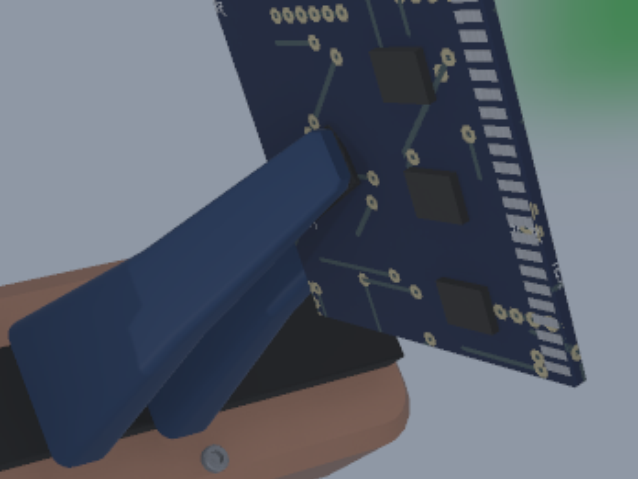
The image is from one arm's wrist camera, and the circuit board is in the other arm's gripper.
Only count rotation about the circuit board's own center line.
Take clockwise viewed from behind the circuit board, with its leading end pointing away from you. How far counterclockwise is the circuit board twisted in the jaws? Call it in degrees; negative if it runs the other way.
-20
